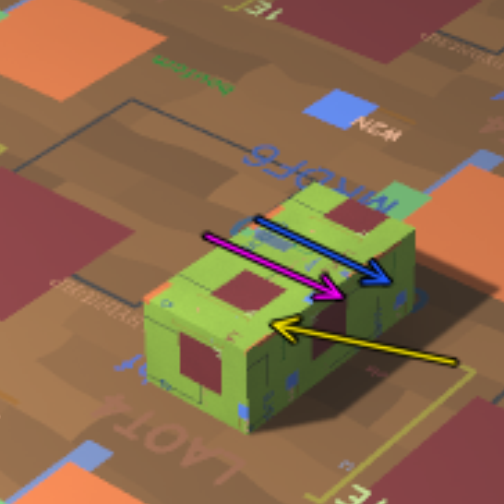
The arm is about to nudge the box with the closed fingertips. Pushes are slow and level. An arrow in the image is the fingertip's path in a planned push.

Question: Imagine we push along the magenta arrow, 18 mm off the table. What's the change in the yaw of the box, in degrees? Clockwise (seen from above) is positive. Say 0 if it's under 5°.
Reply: 50
